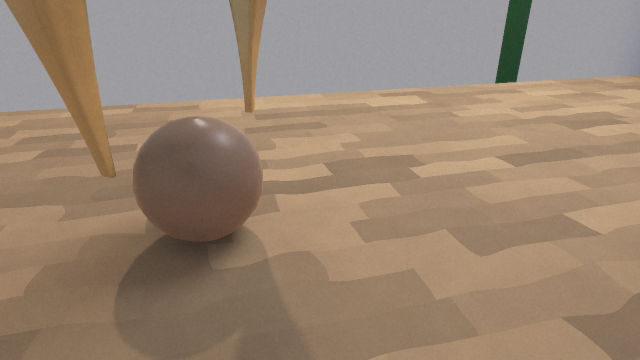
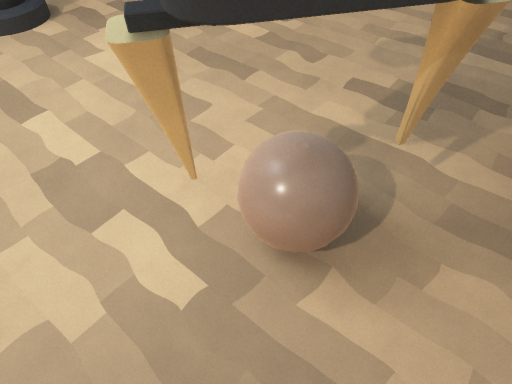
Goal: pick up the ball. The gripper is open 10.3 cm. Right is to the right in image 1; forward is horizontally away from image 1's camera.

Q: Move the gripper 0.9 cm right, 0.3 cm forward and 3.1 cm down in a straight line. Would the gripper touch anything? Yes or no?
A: No
